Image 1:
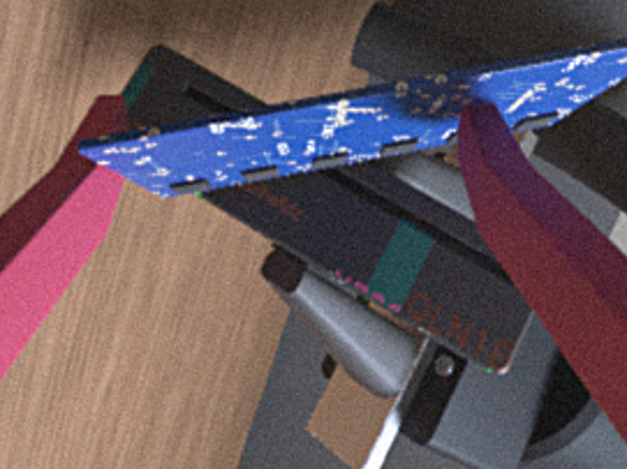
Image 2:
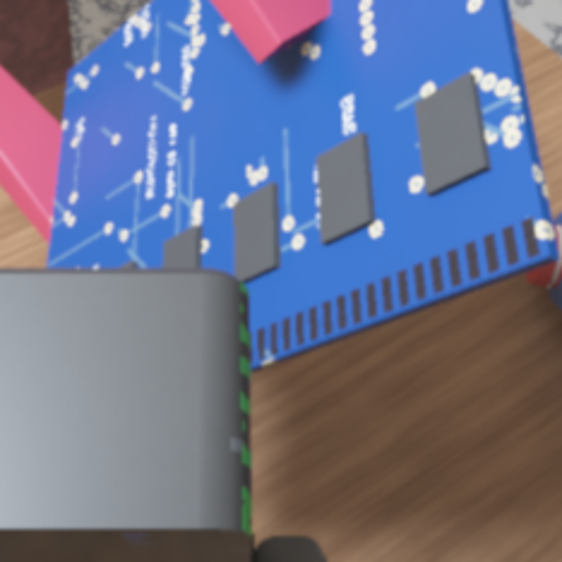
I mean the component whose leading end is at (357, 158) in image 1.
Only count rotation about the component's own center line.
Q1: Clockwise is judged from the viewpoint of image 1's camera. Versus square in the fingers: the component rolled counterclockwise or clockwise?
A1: counterclockwise
